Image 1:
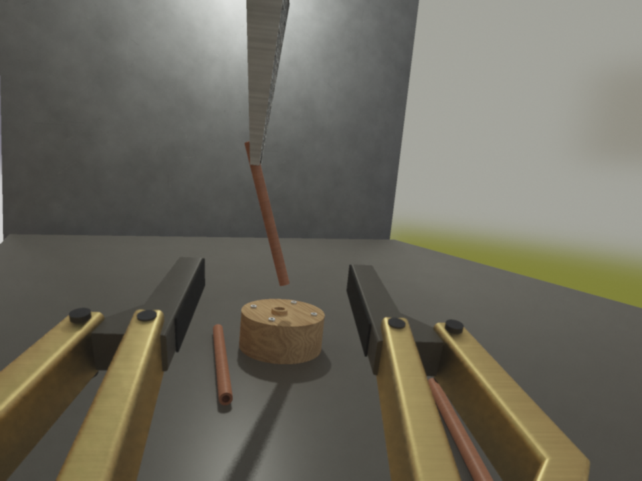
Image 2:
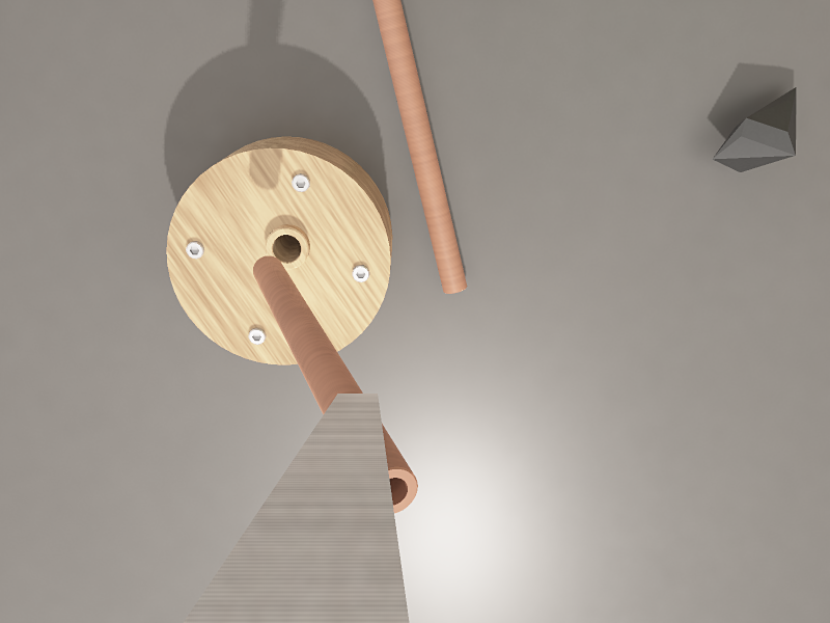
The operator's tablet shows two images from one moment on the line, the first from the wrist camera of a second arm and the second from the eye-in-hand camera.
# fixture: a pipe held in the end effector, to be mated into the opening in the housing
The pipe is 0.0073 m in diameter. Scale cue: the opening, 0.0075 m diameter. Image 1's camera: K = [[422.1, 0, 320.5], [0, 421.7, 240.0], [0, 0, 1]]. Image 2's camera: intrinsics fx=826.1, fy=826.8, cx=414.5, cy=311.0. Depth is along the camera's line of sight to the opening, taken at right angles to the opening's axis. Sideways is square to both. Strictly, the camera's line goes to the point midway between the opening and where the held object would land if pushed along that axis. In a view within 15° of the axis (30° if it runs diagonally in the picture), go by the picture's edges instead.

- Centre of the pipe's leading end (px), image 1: [284, 284]
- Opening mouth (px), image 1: [279, 308]
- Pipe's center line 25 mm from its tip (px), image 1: [276, 250]
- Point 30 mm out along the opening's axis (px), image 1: [283, 267]
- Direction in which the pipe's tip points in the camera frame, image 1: [0.23, 0.97, 0.12]
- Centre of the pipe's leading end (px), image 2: [268, 270]
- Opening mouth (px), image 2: [286, 248]
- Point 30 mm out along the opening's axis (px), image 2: [268, 280]
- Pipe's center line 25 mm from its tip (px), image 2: [287, 304]
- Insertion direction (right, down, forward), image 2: [-0.01, -0.31, 0.95]
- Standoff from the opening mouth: 17.7 mm
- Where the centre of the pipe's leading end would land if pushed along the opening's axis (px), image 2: [279, 252]
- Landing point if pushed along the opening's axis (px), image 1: [282, 308]
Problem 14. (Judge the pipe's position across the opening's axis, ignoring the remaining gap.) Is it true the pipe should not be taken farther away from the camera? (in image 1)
Yes
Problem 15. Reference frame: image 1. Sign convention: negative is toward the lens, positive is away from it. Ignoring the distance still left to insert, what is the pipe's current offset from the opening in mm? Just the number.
0.9
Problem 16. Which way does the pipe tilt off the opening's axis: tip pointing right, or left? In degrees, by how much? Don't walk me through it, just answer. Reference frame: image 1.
18° right
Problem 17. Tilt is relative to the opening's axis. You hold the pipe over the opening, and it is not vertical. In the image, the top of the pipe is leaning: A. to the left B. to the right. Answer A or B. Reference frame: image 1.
A
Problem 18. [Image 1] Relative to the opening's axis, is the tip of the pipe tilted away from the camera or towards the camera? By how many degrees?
3° towards
